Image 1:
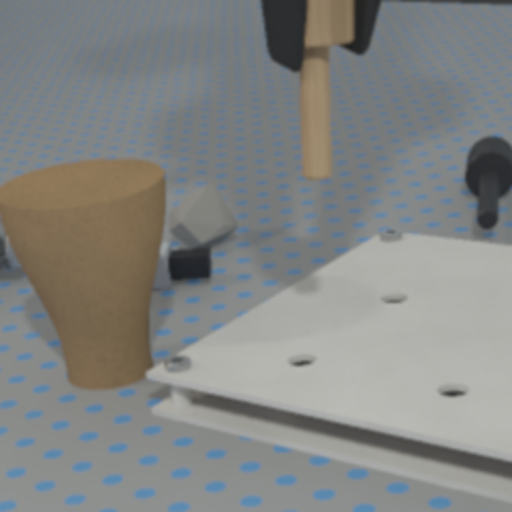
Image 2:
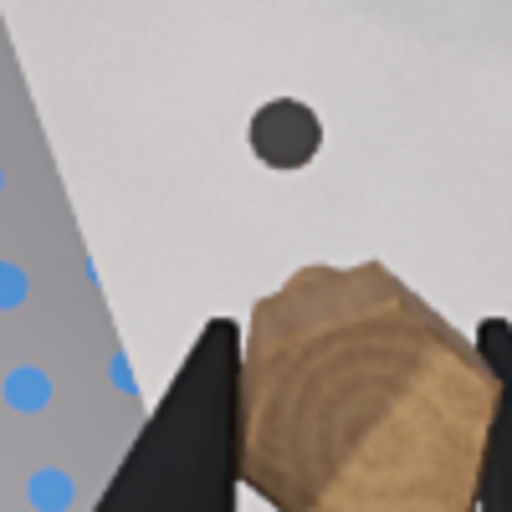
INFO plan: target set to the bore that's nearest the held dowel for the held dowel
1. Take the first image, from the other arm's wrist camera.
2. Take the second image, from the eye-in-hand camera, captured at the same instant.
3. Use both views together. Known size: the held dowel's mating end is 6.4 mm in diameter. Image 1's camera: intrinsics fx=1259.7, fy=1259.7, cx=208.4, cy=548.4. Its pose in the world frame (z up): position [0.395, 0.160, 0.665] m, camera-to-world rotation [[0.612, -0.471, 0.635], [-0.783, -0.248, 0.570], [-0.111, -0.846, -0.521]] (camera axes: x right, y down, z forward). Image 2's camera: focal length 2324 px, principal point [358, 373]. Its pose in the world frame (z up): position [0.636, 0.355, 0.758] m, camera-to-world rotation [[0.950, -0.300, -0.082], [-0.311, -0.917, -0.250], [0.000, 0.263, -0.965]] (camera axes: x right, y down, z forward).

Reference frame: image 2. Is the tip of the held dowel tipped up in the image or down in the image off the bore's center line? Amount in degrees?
3 degrees down
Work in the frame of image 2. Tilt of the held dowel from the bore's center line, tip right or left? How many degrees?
5 degrees left
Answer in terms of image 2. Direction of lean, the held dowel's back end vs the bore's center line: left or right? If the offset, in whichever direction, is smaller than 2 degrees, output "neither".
Right
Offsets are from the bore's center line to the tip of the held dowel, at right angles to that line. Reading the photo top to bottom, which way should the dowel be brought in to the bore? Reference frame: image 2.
Toward the top
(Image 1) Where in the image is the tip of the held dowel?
[317, 178]
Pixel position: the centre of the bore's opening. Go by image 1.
[301, 360]
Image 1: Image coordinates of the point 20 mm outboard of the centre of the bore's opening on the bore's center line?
[295, 279]
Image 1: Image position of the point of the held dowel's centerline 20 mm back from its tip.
[314, 80]
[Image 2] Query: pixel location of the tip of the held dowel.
[318, 304]
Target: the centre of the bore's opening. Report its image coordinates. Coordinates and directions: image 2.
[285, 134]
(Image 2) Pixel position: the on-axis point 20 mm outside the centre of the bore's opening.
[278, 173]
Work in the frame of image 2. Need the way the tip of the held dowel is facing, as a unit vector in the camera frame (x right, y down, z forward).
[-0.09, -0.21, 0.97]
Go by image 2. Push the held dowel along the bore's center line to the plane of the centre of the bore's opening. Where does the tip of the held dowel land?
[326, 196]
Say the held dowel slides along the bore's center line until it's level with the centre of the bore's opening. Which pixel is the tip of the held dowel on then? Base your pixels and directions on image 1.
[329, 362]
